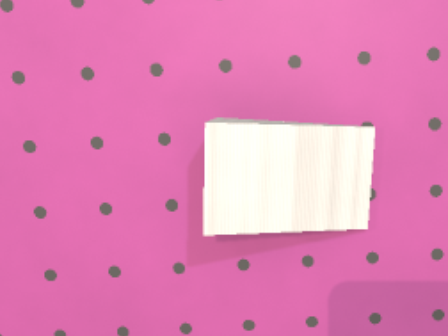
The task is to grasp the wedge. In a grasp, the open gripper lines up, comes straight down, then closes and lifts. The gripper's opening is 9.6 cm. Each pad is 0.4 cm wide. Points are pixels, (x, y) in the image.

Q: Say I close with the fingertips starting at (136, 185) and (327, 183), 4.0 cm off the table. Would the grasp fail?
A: Yes
